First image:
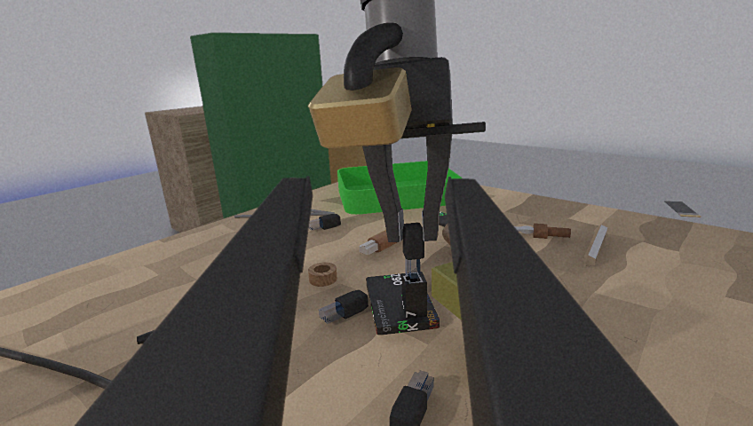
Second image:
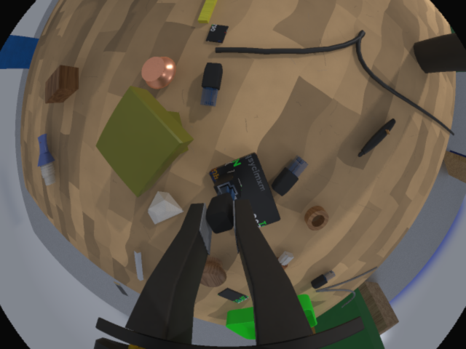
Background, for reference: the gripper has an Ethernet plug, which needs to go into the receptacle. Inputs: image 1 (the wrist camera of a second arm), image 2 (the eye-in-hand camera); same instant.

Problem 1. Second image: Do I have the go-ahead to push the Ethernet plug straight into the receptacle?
Yes. It's lined up and straight, so guide it straight in.
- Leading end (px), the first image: (413, 274)
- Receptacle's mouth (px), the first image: (413, 277)
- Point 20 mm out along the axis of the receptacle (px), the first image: (413, 251)
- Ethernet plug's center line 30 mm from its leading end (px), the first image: (413, 235)
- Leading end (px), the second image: (226, 194)
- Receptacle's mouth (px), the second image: (227, 192)
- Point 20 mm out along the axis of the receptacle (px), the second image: (223, 205)
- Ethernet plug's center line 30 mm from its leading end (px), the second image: (220, 216)
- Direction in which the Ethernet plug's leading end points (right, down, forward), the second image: [0.07, -0.32, 0.94]
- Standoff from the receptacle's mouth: 2 mm
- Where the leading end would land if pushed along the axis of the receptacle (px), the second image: (227, 192)
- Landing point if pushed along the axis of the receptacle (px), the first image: (413, 277)
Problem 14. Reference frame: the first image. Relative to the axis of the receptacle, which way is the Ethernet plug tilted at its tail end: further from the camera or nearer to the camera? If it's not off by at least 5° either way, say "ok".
ok
